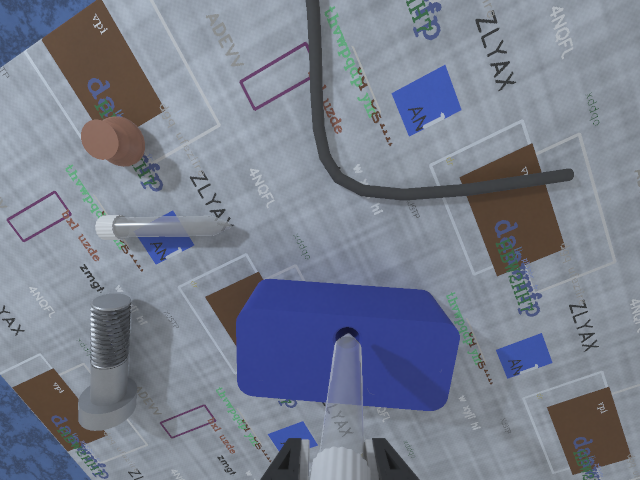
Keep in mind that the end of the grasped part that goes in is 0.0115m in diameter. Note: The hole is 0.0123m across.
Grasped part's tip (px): (348, 336)
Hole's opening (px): (347, 339)
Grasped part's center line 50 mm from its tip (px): (343, 424)
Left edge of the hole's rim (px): (335, 340)
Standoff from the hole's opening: 0.010 m
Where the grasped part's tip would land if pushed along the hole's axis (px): (347, 324)
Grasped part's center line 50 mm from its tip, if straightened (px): (356, 434)
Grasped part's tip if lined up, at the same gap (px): (348, 352)

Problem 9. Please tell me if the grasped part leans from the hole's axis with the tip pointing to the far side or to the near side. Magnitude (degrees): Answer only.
Far side, 4 degrees

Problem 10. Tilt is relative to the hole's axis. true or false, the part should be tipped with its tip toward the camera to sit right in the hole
true

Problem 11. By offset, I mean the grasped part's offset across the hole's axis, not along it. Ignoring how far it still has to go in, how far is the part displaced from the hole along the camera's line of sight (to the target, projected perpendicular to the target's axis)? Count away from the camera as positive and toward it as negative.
-8 mm

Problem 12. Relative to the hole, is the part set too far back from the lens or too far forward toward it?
Too far forward toward the lens, 8 mm.

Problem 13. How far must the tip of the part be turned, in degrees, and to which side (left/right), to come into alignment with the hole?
4 degrees, left

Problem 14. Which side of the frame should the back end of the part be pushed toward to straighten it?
Right
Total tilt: 6 degrees
